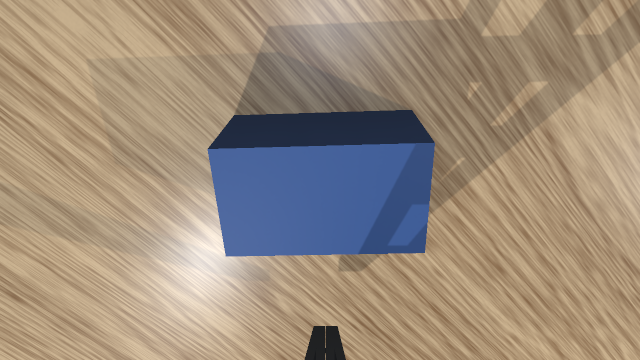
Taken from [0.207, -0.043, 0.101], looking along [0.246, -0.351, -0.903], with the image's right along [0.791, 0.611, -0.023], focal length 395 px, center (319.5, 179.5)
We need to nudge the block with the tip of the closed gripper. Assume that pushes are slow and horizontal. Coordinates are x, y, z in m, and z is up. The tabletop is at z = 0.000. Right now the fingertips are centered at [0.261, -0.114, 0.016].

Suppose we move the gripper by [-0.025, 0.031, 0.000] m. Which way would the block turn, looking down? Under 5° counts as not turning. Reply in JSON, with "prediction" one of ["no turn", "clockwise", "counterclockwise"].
{"prediction": "no turn"}
